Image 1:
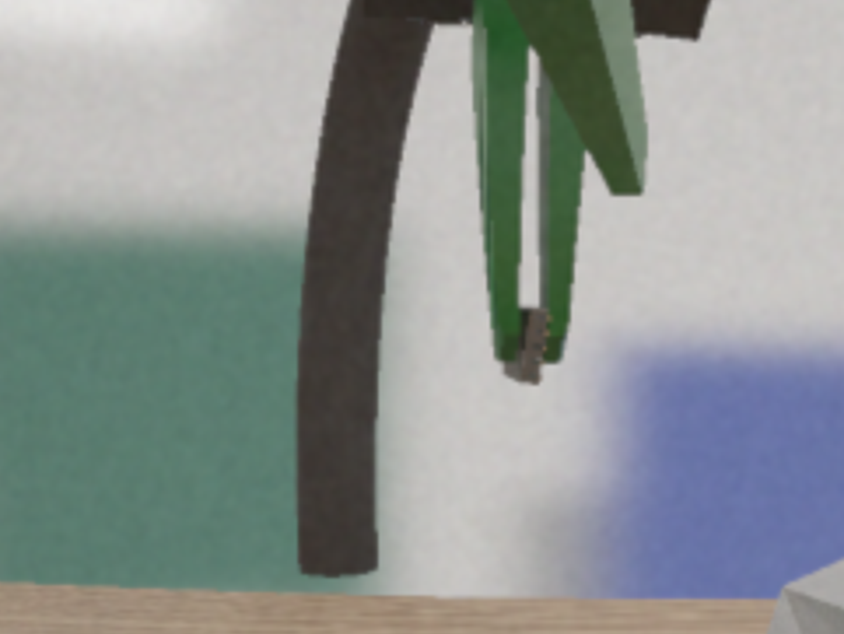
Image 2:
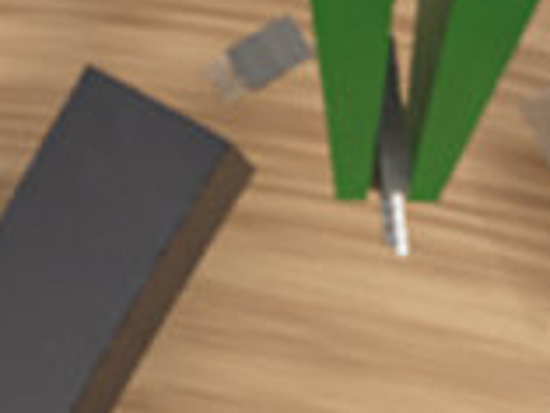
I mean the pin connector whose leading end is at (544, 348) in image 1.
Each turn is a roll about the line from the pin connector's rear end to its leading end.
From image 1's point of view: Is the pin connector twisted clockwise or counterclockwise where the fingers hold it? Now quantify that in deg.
clockwise, 6°
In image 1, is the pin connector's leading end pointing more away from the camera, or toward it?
toward
